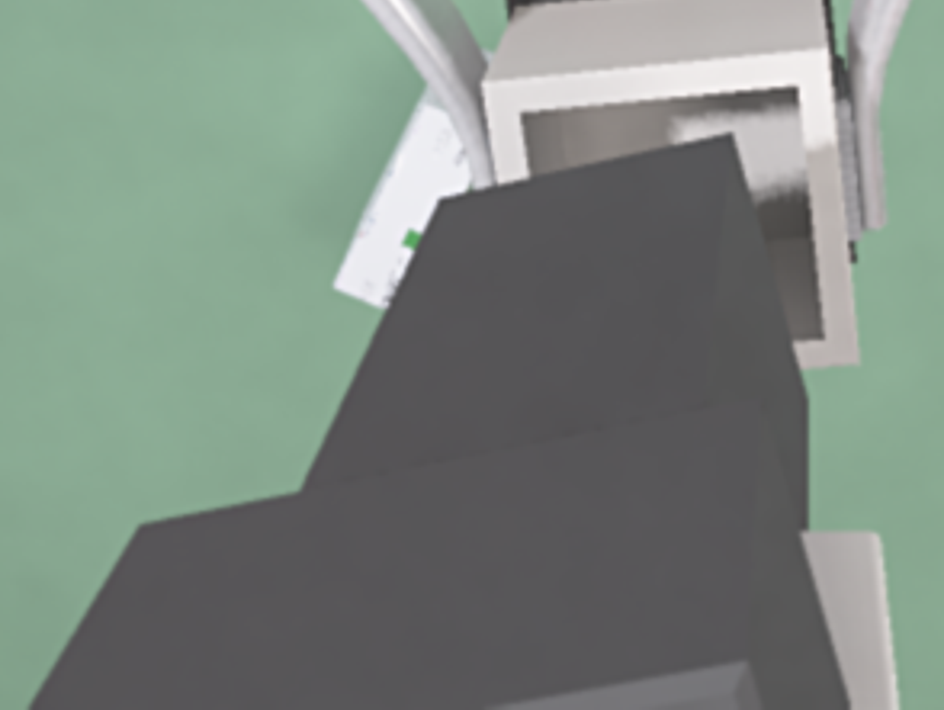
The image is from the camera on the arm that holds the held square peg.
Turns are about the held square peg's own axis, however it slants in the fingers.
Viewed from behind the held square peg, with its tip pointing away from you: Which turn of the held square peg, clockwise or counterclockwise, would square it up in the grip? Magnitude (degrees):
clockwise, 15.0°

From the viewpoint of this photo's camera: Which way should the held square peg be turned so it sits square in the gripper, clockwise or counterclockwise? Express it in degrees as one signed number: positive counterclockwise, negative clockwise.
-15.0
